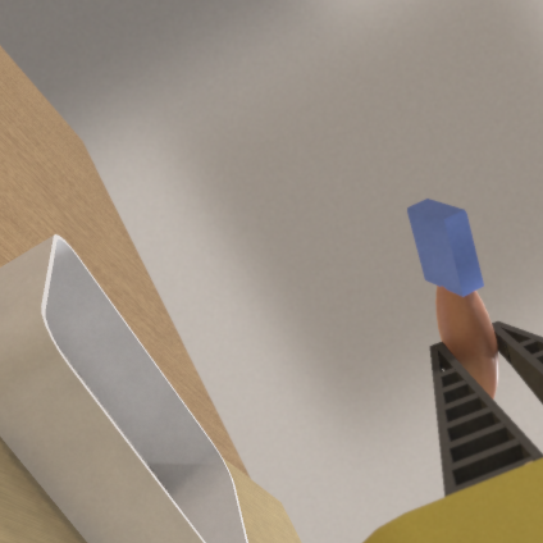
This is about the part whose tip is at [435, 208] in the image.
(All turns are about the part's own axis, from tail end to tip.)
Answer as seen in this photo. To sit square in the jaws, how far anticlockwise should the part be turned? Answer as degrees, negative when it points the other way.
-16
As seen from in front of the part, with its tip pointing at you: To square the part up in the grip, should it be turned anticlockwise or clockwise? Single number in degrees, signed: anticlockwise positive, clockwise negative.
-16
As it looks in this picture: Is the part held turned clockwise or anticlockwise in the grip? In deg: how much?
16° anticlockwise
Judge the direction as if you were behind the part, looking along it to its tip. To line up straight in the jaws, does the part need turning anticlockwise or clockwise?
Anticlockwise
